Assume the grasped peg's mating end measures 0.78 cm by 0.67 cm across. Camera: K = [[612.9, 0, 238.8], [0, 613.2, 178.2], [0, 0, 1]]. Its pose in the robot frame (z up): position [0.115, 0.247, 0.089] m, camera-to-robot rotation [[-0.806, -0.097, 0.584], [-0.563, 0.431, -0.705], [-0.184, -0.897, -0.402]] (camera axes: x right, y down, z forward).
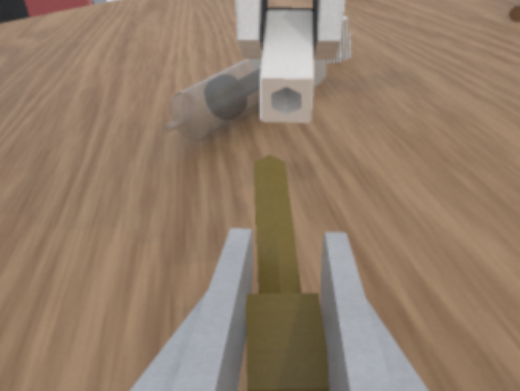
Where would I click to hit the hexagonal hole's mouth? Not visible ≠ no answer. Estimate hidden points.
(286, 101)
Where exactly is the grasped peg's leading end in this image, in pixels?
(269, 168)
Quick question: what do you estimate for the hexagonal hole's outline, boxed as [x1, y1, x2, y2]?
[271, 87, 301, 114]
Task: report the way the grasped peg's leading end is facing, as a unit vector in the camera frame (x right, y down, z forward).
[0.00, -0.55, 0.83]
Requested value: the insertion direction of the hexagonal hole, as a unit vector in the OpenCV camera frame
[0.08, -0.69, 0.71]
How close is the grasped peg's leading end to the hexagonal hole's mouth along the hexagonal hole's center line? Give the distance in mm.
21 mm
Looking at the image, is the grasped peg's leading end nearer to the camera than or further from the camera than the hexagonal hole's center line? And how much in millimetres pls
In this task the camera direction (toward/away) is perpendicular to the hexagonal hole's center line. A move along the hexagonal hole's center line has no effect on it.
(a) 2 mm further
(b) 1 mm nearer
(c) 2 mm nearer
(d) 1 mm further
a
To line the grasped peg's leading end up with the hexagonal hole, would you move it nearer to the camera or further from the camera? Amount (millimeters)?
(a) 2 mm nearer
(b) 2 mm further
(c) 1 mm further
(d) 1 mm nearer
a
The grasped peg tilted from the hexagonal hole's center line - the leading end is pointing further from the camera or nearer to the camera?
Further
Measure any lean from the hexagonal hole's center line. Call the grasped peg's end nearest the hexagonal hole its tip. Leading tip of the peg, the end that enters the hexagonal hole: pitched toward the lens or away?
Away
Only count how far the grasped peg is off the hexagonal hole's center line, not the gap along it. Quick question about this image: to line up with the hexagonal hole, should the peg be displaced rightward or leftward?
It should be displaced rightward.
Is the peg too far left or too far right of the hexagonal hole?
left
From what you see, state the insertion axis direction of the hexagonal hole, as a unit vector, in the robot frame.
[0.42, -0.85, 0.32]
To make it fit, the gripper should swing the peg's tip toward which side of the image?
Right
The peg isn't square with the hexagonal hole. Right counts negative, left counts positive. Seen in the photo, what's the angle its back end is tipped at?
-5°
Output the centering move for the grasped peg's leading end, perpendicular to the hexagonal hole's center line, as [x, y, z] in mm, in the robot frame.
[-3.3, -1.0, 1.5]
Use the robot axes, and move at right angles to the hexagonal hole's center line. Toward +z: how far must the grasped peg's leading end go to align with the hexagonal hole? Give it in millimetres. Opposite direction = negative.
2
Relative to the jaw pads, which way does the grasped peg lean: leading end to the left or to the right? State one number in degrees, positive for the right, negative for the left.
-5
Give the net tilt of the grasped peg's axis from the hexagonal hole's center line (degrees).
12
